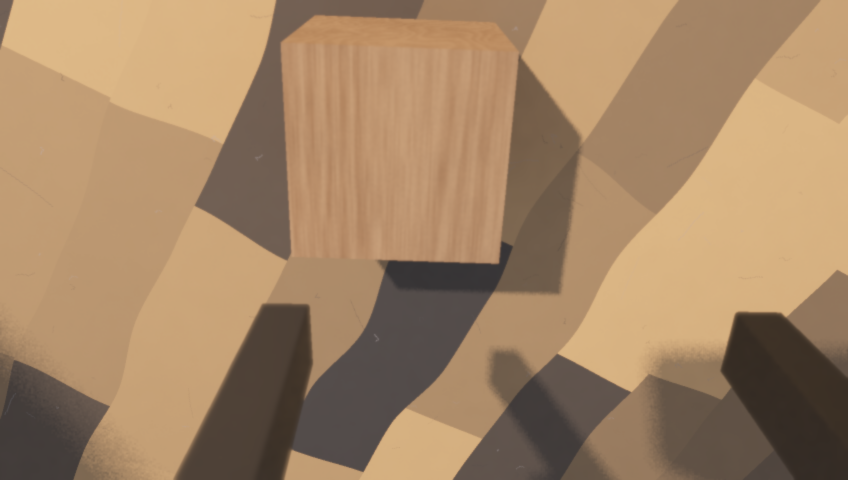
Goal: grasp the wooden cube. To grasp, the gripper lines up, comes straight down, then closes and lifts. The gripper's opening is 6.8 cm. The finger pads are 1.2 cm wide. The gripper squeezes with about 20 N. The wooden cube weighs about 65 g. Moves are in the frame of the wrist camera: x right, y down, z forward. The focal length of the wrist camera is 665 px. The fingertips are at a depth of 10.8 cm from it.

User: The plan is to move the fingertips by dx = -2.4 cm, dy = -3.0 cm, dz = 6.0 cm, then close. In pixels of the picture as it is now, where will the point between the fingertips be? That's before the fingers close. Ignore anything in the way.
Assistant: (392, 184)

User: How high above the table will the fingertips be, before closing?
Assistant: 2.6 cm

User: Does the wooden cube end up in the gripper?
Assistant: Yes

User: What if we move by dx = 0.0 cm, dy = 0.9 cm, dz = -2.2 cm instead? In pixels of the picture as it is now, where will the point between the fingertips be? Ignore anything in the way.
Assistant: (545, 432)

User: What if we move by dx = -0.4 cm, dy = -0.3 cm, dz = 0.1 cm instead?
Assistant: (498, 319)

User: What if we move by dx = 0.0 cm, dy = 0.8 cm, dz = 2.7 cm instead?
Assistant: (500, 358)

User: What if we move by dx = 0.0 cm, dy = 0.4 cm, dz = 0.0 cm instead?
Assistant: (520, 364)

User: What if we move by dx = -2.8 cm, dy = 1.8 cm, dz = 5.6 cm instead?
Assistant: (374, 379)

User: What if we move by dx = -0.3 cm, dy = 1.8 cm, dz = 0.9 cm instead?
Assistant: (495, 434)
